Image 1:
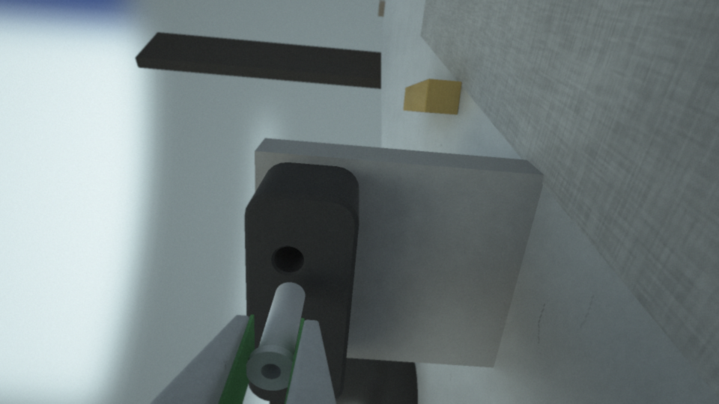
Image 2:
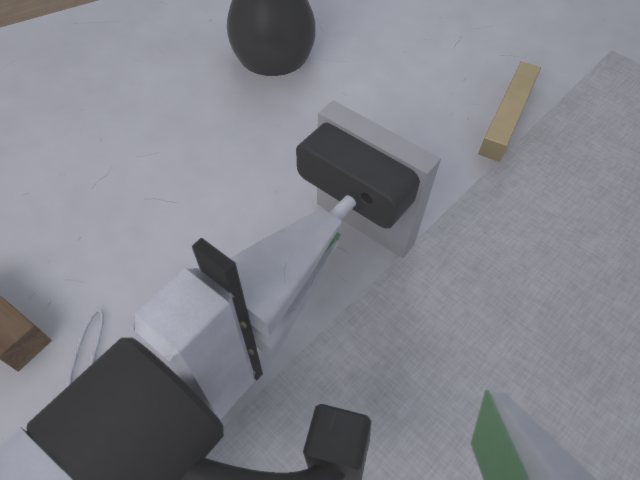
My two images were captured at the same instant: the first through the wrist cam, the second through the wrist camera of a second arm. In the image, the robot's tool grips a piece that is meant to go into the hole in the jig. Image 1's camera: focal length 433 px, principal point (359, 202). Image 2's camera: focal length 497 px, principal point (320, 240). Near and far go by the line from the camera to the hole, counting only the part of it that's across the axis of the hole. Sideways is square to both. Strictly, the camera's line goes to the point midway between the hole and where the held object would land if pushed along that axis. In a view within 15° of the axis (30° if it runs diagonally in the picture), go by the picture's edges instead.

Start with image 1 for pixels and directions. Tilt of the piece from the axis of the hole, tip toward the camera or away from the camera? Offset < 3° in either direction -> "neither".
neither

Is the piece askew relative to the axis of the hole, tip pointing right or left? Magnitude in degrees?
0°

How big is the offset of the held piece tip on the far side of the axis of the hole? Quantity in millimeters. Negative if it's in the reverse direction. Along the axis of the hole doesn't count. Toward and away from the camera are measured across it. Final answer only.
6.5

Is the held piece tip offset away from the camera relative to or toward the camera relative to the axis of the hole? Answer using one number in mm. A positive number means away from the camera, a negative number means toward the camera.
6.5
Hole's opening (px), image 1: (288, 260)
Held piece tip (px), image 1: (290, 294)
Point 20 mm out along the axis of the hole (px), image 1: (275, 304)
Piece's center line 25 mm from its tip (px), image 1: (273, 362)
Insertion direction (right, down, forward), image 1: [0.00, -0.39, 0.92]
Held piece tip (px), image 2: (350, 200)
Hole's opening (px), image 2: (366, 198)
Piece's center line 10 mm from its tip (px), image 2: (340, 211)
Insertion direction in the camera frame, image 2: [0.62, -0.65, 0.44]
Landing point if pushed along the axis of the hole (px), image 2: (356, 194)
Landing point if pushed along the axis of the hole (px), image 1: (293, 282)
